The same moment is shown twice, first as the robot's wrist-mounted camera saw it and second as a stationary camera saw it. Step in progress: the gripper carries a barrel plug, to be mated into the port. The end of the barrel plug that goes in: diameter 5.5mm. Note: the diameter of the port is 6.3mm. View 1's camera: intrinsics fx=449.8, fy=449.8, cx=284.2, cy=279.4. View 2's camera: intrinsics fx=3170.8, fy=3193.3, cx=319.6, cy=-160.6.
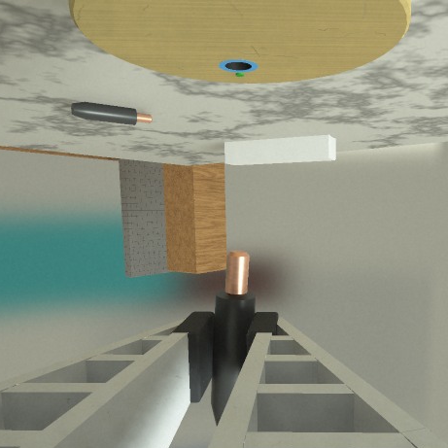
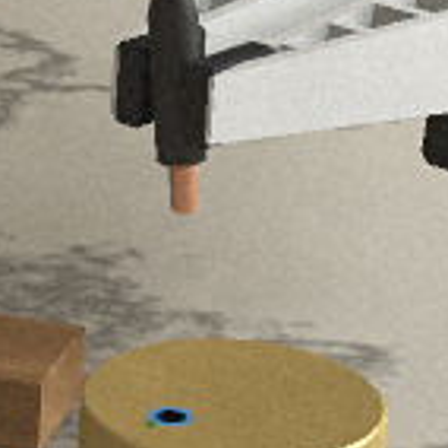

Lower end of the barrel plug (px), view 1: [238, 251]
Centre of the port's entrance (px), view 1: [238, 66]
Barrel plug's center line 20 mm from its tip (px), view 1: [233, 328]
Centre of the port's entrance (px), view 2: [171, 416]
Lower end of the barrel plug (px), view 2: [185, 210]
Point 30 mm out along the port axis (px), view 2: [180, 276]
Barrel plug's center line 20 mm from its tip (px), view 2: [179, 114]
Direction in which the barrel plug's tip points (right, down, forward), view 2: [0.05, 0.97, 0.25]
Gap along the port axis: 43 mm
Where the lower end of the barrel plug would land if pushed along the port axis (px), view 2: [171, 413]
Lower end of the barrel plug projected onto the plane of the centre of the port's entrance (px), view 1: [234, 64]
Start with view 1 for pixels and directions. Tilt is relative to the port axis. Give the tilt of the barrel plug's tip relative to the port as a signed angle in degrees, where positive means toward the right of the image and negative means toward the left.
+4.4°
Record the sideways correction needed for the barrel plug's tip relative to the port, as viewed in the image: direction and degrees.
Left, 4.4°
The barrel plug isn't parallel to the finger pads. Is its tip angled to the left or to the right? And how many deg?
5.0° right
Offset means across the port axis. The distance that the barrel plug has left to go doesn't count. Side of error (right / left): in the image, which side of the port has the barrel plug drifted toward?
Left
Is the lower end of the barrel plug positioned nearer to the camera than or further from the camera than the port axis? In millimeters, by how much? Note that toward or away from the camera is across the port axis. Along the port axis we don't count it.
1 mm nearer
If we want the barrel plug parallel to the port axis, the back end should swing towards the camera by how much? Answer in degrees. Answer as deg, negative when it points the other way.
5.4
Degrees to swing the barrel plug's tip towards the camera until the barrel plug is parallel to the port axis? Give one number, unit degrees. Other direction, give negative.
-5.4
